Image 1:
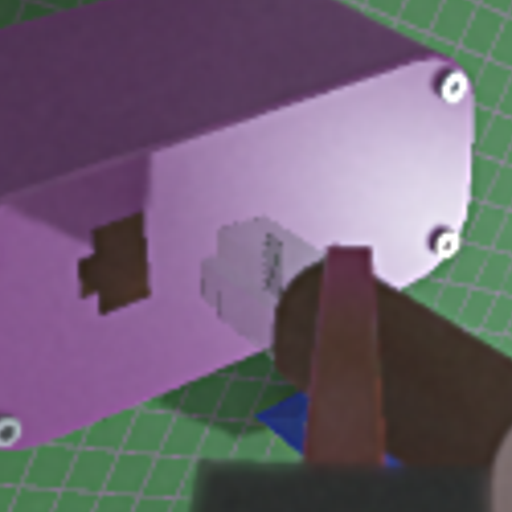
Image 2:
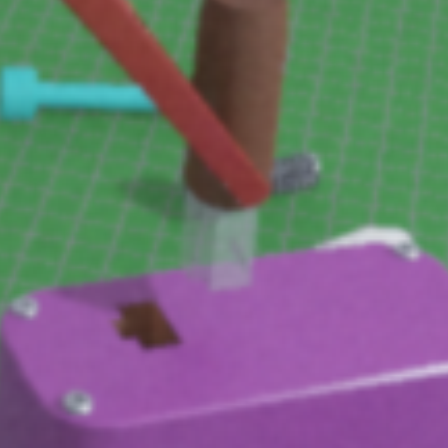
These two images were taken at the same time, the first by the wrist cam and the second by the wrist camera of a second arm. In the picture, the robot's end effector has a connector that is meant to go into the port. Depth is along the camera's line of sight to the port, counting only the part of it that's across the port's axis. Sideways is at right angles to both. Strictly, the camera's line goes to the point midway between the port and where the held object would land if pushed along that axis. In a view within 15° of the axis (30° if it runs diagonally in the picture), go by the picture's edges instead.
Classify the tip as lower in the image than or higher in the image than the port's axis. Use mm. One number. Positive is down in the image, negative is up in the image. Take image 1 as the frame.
-8.6
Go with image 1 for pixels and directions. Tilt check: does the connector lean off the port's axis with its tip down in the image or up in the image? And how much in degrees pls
2° down
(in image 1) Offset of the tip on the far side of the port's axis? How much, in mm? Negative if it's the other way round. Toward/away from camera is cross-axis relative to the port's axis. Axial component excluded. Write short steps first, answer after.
Image 1: tip at [239, 266], port at [121, 264]
Image 2: tip at [217, 270], port at [149, 324]
Let g be the gap along the axis, d the offset away from image 1's camera, and s the offset downward in image 1
s ≈ -8.6 mm
In image 1 it looks 10.5 mm out along the axis: 0.67 g + 0.74 d + 0.03 s = 10.5
In image 2 it looks 9.9 mm out along the axis: 0.81 g - 0.26 d - 0.53 s = 9.9
Solving: g = 8.7 mm, d = 6.6 mm
So: 6.6
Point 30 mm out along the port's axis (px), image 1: [271, 392]
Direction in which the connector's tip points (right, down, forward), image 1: [-0.63, -0.27, 0.73]
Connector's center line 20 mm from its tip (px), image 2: [228, 160]
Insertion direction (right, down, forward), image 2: [-0.09, 0.86, 0.50]
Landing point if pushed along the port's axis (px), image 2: [211, 314]
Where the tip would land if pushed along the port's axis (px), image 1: [198, 234]
